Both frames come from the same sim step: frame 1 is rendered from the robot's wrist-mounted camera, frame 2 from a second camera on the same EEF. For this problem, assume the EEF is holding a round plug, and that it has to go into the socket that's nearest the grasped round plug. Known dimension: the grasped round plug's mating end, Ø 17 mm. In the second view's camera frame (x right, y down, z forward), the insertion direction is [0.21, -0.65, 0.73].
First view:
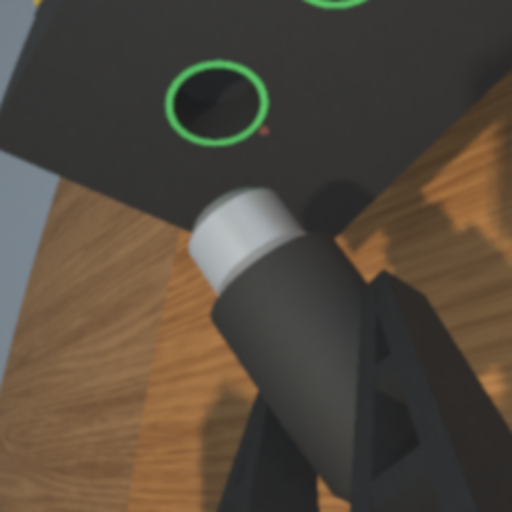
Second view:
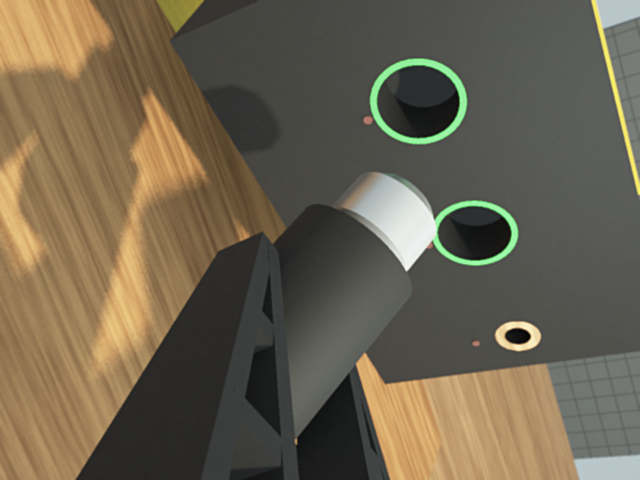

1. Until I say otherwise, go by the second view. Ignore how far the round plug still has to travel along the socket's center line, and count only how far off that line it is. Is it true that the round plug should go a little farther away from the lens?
No
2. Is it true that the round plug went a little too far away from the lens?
Yes
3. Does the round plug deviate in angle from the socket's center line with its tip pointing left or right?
Right
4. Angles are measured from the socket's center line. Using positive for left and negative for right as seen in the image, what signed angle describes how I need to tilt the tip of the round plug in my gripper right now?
27°
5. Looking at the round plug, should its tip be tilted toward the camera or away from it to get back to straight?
away
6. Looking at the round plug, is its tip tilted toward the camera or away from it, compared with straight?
toward
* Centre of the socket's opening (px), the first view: [216, 104]
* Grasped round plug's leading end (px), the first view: [225, 213]
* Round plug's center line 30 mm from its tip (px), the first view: [331, 361]
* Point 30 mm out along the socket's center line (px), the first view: [221, 205]
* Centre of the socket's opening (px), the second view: [417, 103]
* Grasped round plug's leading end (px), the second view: [403, 198]
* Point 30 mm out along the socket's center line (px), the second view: [403, 186]
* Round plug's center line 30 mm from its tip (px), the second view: [295, 323]
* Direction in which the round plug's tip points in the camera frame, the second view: [0.63, -0.69, 0.35]
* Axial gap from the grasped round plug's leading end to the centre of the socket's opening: 32.6 mm
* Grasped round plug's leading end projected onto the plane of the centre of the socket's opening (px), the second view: [419, 106]
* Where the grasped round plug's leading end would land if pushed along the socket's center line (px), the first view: [219, 101]
